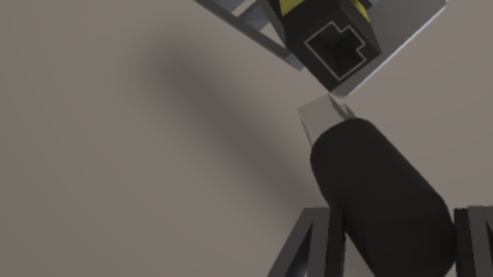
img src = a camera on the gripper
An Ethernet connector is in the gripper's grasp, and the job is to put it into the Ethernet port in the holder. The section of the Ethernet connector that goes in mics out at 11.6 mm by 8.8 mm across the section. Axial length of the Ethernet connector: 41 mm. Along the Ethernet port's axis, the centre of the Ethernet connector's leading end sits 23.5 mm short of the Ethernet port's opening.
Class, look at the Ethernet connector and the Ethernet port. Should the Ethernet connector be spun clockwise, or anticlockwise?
anticlockwise

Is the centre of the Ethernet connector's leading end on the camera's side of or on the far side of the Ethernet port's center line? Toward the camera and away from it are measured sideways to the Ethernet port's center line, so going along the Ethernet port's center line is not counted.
far side

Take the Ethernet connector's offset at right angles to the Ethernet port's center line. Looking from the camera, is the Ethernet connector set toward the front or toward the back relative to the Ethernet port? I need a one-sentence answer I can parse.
It is set toward the back.

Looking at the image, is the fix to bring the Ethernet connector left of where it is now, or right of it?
The fix is to bring it right.

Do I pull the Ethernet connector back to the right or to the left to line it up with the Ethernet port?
right

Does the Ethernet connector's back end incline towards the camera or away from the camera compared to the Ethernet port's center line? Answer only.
towards
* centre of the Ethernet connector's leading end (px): (321, 126)
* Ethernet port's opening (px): (335, 51)
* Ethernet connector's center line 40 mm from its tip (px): (411, 241)
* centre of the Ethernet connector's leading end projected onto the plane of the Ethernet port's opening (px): (309, 66)
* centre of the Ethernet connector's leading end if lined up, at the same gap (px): (351, 109)
